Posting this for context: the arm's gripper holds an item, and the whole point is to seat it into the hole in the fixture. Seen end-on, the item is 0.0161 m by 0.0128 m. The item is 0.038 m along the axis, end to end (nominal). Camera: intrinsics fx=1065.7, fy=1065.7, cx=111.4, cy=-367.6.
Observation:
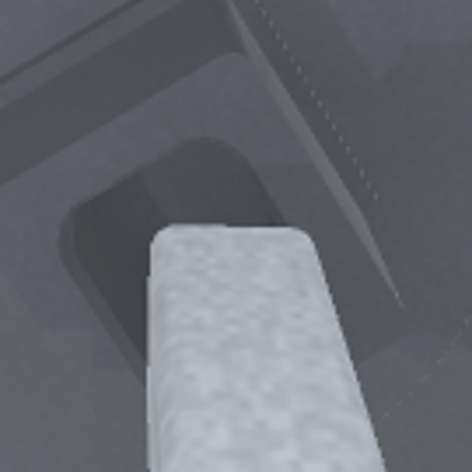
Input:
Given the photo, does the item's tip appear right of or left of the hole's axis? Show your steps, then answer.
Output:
Tip at [230, 323], hole at [192, 270]
Gap along the axis ≈ 7.5 mm
Pushed straight in, it lands at [216, 257]
Its miss has a component of 25.8 px right
Scale that way ≈ 11.79 px/mm
Offset = 25.8 / 11.79 = 2.2 mm
=> Right
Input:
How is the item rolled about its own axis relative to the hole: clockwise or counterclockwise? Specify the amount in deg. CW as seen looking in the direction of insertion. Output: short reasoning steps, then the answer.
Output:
Across its tip, its midline runs from [158, 321] to [302, 325]
Matched to the hole, that would run from [168, 360] to [292, 286]
So it's rolled about 32° clockwise
=> 32° clockwise
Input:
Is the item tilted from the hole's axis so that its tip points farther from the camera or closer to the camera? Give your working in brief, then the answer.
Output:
If it were straight, the item would be seen about 39° from end-on
It's seen about 34° from end-on
Its back end leans 39 - 34 = 5° closer to the camera, so its tip points farther from the camera
=> Farther
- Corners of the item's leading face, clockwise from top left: [159, 229], [304, 232], [300, 417], [156, 414]
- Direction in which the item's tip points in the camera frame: [0.00, -0.01, 1.00]
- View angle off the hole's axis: 37°
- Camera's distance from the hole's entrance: 10.6 cm
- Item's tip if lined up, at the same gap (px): [204, 337]
